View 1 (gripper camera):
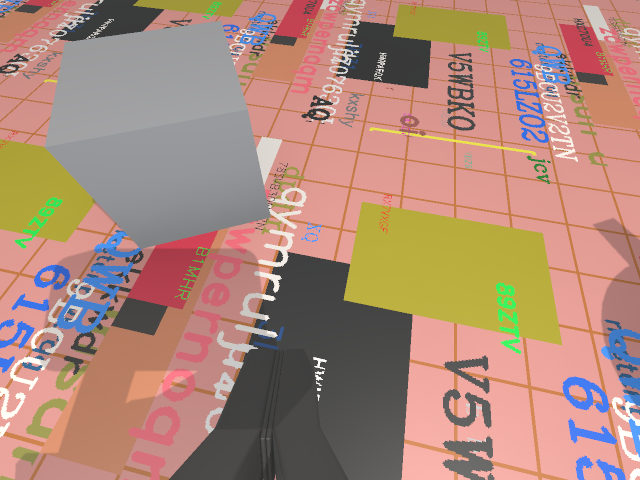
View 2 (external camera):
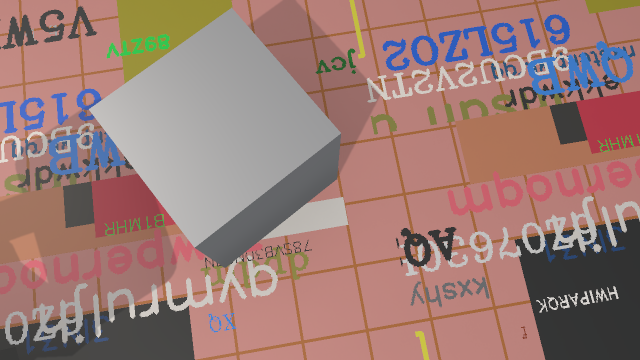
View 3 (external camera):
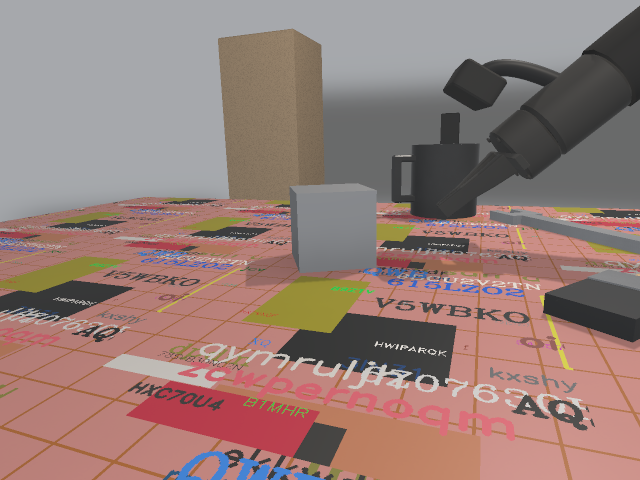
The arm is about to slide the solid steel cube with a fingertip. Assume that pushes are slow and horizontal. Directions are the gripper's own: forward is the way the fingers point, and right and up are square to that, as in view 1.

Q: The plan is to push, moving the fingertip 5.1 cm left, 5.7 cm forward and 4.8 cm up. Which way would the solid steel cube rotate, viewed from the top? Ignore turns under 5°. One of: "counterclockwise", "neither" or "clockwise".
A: clockwise
